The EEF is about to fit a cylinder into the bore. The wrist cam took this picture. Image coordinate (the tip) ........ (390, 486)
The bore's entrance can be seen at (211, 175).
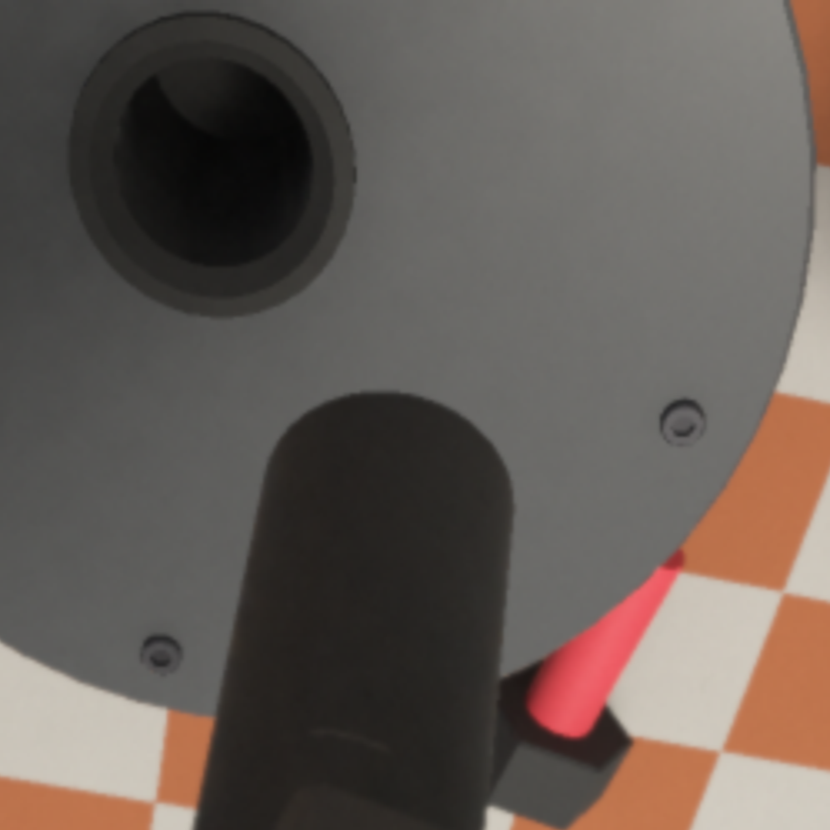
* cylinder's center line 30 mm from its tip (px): (347, 782)
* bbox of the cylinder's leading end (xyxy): [294, 399, 487, 566]
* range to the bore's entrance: 20.3 cm
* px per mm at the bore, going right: 11.2
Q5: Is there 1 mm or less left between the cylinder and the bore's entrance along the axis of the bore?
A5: no
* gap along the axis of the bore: 55.2 mm
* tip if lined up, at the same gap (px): (146, 488)
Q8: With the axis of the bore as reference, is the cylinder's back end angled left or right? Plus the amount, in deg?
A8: left, 3 degrees
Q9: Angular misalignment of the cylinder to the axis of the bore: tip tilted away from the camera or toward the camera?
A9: toward
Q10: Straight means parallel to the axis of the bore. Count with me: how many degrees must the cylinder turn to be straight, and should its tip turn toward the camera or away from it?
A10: 8 degrees, away from the camera.
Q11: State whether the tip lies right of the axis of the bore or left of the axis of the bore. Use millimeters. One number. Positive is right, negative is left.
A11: 17.3
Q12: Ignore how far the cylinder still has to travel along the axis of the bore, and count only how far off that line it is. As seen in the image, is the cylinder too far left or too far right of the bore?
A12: Too far right
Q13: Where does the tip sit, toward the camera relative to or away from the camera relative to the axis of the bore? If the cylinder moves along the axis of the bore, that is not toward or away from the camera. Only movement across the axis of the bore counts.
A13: toward
